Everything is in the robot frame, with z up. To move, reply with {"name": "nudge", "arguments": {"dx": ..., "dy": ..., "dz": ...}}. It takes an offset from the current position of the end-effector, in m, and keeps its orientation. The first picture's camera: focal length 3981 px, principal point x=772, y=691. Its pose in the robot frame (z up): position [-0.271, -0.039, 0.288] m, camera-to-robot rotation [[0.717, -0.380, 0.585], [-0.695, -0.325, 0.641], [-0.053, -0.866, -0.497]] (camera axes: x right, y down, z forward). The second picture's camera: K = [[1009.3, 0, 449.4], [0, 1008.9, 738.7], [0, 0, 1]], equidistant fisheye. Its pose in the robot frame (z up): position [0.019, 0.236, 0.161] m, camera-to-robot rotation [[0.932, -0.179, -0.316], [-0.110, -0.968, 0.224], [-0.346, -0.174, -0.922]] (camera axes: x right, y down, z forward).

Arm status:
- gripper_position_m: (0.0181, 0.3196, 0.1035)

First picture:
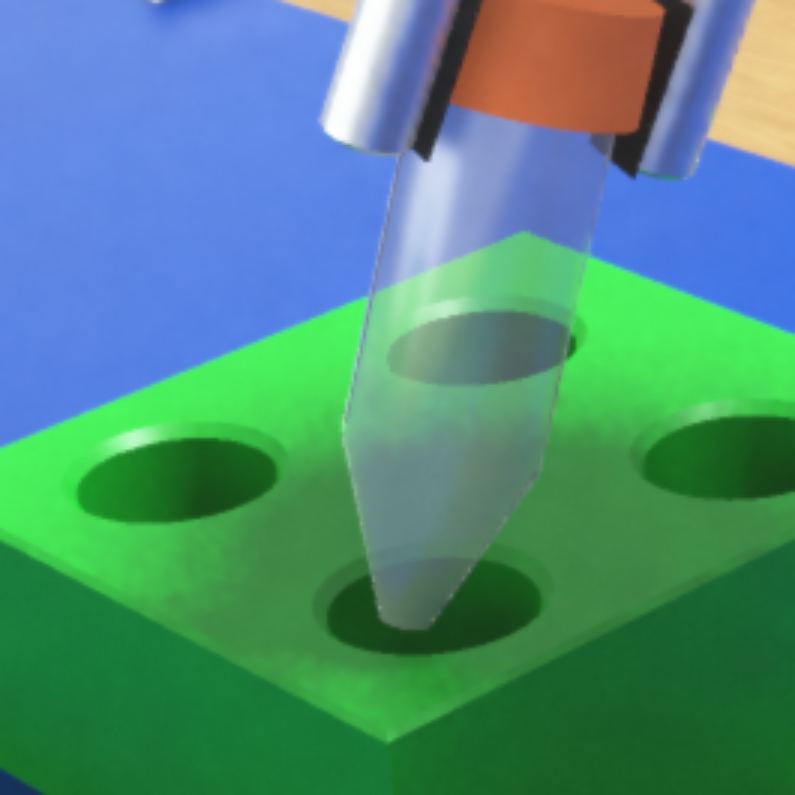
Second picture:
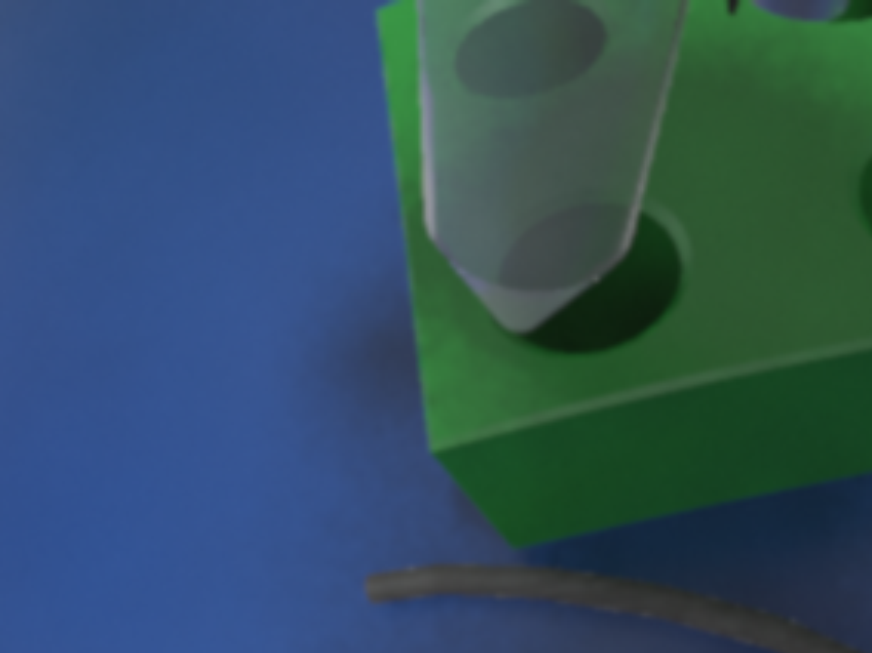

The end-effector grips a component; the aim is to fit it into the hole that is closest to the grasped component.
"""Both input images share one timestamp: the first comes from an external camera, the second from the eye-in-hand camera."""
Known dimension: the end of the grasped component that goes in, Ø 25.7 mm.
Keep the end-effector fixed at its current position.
{"name": "nudge", "arguments": {"dx": 0.0000, "dy": 0.0000, "dz": 0.0000}}
